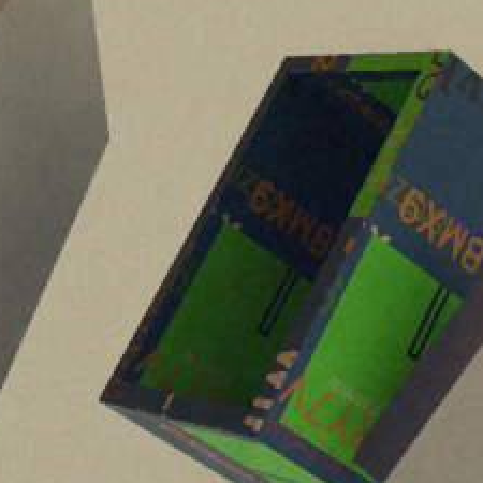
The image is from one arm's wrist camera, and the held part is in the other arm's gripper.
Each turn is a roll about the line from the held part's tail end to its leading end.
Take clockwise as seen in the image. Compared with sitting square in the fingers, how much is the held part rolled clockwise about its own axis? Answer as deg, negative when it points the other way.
-16.7
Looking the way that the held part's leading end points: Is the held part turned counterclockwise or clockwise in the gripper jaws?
Clockwise
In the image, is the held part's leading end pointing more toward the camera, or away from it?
Toward
